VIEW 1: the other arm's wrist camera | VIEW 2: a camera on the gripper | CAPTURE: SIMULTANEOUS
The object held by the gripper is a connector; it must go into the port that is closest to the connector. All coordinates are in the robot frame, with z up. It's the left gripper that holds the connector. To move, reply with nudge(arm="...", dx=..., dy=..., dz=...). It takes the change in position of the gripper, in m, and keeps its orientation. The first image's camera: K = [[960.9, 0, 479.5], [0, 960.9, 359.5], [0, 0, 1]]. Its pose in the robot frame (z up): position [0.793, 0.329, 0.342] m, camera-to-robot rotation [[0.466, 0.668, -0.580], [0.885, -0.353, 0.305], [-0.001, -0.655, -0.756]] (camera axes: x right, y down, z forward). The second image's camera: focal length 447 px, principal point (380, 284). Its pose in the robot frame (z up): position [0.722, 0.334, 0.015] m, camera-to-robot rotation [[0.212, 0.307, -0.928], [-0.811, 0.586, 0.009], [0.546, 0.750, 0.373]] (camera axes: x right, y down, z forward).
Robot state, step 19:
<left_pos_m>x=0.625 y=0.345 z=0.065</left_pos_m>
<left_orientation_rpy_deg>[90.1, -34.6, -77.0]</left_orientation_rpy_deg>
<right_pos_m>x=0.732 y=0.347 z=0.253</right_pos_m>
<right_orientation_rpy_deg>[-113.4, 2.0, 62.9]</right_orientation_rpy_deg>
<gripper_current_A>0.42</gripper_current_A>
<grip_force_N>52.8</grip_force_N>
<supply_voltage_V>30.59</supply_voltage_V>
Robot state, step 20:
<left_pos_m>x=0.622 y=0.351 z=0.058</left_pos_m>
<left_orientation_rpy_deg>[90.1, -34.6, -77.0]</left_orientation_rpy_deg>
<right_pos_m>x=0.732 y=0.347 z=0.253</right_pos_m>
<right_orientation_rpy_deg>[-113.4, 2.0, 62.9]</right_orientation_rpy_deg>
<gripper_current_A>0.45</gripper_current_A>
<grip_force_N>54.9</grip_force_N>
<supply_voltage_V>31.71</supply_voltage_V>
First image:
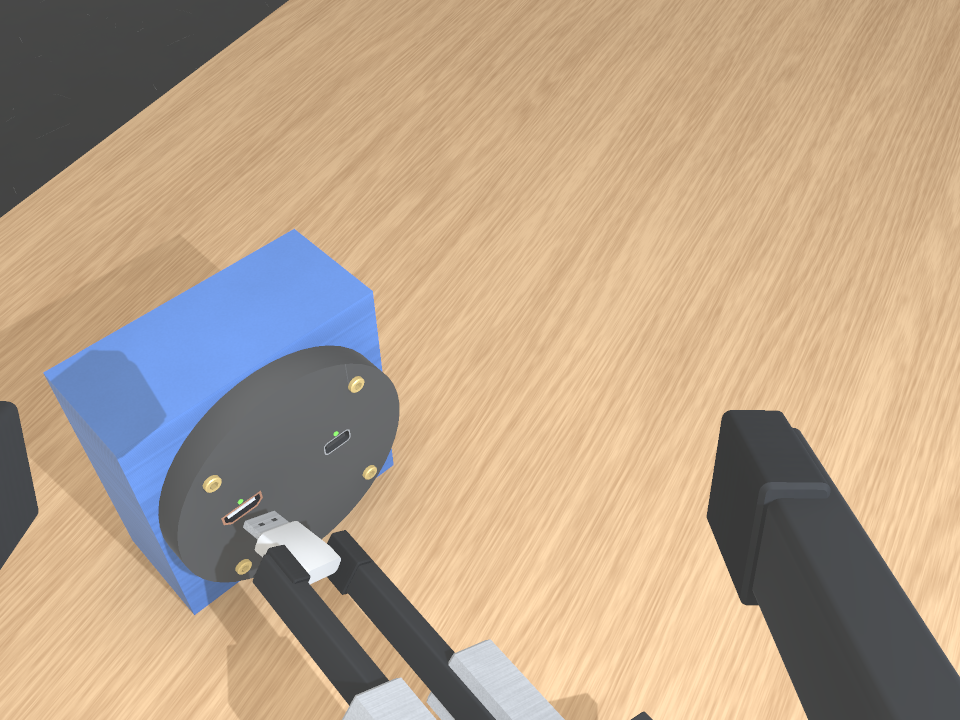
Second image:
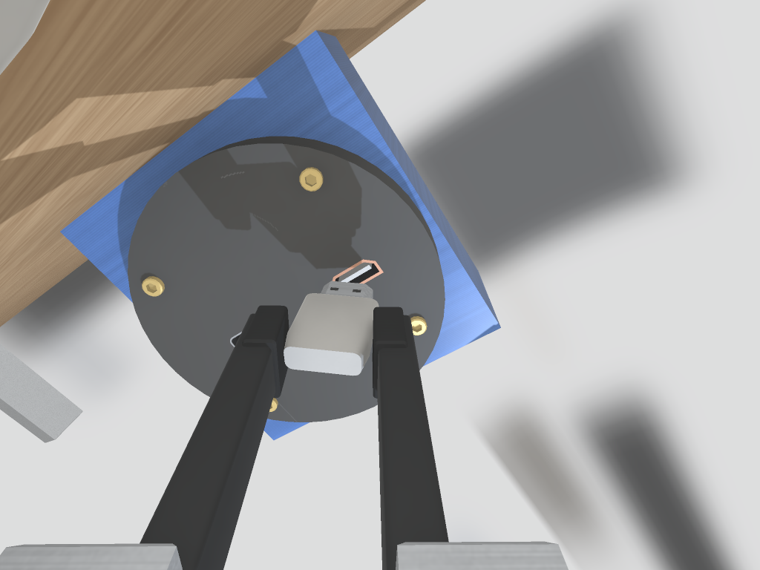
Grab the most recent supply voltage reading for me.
31.71 V

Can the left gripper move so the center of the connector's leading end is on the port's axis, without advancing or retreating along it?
nudge(arm="left", dx=0.000, dy=-0.001, dz=0.000)

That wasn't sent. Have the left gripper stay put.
nudge(arm="left", dx=0.000, dy=0.000, dz=0.000)
